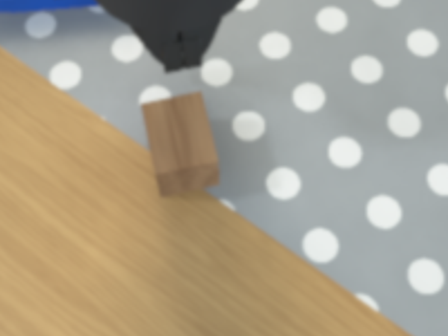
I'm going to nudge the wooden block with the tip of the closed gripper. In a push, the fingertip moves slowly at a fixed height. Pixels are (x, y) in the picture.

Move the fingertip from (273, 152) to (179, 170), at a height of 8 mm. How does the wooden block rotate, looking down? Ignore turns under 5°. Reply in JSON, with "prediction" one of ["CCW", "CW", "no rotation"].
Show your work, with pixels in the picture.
In the picture, it goes mostly left.
The center of mass is at (180, 144). Projected to the push's height, it's at (181, 151).
The push's line passes below the center of mass.
Pushing left, below the center of mass, turns it clockwise.
Answer: {"prediction": "CW"}
